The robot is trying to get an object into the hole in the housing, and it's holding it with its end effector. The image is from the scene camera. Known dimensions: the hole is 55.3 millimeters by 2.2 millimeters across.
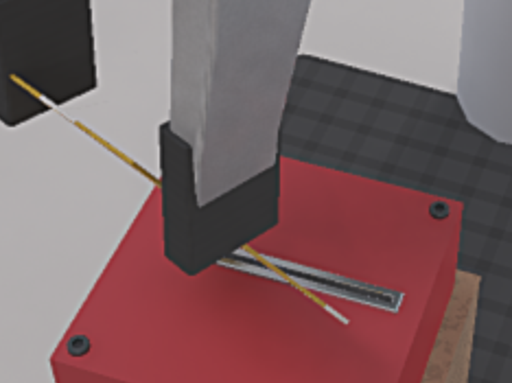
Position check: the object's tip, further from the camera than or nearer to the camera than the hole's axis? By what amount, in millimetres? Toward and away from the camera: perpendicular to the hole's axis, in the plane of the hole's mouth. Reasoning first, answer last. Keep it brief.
Leading end at [281, 275], hole at [294, 272]
Gap along the axis ≈ 8.6 mm
Pushed straight in, it lands at [282, 295]
Its miss has a component of 21.9 px nearer to the camera
Scale that way ≈ 3.0 px/mm
Offset = 21.9 / 3.0 = 7.3 mm
Final answer: 7.3 mm nearer
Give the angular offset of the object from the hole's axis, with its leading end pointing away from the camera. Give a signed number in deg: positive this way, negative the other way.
9
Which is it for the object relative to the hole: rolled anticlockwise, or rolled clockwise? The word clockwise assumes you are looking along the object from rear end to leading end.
clockwise
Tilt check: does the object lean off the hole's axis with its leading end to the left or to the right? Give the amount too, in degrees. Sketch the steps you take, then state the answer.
Leading end at [281, 275]
50 mm back along its center line: [166, 189]
If it were straight, that would be at [275, 141]
The difference has a component of 110.8 px to the left
At about 4.33 px/mm, that's 110.8 / 4.33 = 25.6 mm
Its rear end leans asin(25.6 / 50) = 31° that way, so its leading end points to the right
Final answer: 31° right
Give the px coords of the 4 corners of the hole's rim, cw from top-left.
[202, 244], [392, 295], [390, 302], [198, 249]
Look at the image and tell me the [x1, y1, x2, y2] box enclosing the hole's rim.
[198, 244, 392, 302]
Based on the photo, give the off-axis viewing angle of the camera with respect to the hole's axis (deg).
38
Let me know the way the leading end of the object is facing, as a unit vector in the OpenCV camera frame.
[0.47, 0.51, 0.72]
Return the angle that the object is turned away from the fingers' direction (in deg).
37
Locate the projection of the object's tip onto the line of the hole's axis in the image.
[293, 252]
